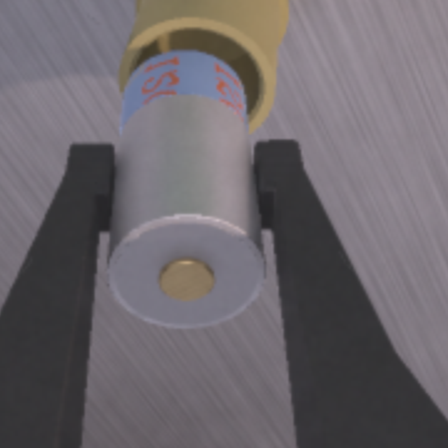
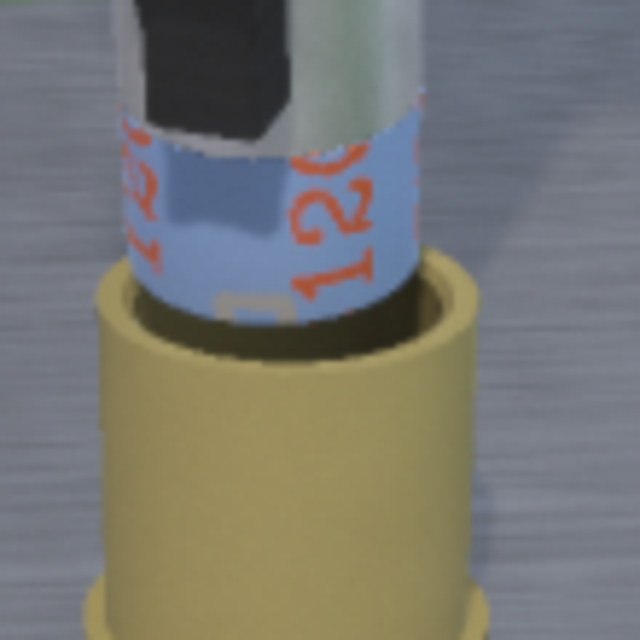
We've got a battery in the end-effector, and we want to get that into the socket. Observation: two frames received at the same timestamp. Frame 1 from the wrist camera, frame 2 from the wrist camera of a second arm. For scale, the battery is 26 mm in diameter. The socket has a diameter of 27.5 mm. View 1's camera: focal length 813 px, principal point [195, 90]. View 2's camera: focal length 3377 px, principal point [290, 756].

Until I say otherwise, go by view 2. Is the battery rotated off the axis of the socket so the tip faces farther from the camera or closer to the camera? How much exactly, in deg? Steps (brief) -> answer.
If it were straight, the battery would be seen about 68° from end-on
It's seen about 60° from end-on
Its back end leans 68 - 60 = 8° closer to the camera, so its tip points farther from the camera
Final answer: Farther, 8 degrees

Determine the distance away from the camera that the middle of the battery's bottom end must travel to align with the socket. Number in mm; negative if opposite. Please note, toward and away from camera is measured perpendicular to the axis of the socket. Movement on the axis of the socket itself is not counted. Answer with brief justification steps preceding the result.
View 2: tip at [274, 251], socket at [287, 294]
View 1: tip at [184, 101], socket at [196, 86]
Let g be the gap along the axis, d the offset away from view 2's camera, and s the offset to the right in view 2
s ≈ -1.2 mm
In view 2 it looks 3.8 mm out along the axis: 0.92 g + 0.39 d = 3.8
In view 1 it looks -1.9 mm across the axis (right is positive): -0.87 d - 0.49 s = -1.9
Solving: g = 2.9 mm, d = 2.9 mm
Final answer: -2.9

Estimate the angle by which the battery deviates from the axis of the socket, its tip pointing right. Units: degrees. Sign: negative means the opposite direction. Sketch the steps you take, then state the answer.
Tip at [274, 251]
10 mm back along its center line: [271, 150]
If it were straight, that would be at [274, 144]
The difference has a component of 3.1 px left
At about 11.47 px/mm, that's 3.1 / 11.47 = 0.3 mm
Its back end leans asin(0.3 / 10) = 2° that way, so its tip points right
Final answer: +2
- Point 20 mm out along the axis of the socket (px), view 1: [184, 144]
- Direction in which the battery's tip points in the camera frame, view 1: [-0.02, -0.55, 0.83]
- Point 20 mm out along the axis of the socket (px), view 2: [288, 77]
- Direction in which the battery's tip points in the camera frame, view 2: [0.02, 0.78, 0.63]
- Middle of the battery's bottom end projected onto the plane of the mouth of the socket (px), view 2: [273, 281]
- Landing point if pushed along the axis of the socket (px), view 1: [185, 93]
